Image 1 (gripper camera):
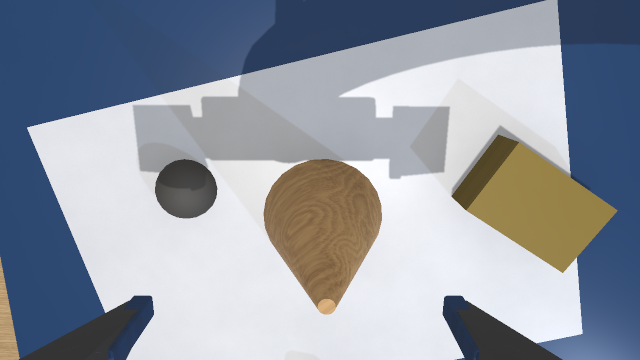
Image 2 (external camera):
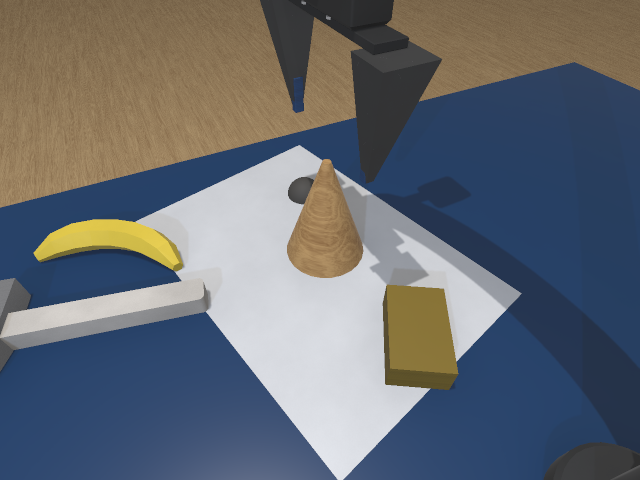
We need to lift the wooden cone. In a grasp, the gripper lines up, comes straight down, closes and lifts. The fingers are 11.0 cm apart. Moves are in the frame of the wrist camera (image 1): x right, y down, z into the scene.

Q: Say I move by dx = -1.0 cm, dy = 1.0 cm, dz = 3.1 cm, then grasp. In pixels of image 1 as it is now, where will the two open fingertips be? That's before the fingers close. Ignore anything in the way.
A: (160, 306) and (401, 306)

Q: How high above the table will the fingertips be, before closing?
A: 8.9 cm

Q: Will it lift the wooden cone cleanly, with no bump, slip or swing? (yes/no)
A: no

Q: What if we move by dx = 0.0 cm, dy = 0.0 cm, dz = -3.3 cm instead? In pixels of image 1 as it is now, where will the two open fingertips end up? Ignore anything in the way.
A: (109, 338) and (475, 338)

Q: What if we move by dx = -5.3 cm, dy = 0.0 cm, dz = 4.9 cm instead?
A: (87, 275) and (308, 275)

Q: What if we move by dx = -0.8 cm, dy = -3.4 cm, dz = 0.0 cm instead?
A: (131, 215) and (421, 215)

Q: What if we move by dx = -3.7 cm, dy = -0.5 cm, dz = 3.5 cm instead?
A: (104, 272) and (341, 272)

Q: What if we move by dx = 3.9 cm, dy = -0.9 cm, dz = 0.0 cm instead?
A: (255, 282) and (544, 283)

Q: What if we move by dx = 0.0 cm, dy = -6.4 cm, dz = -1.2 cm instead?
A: (139, 134) and (453, 135)

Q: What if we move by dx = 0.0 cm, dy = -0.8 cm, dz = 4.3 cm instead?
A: (189, 261) and (416, 261)

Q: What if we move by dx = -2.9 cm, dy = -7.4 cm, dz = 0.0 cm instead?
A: (77, 110) and (366, 112)
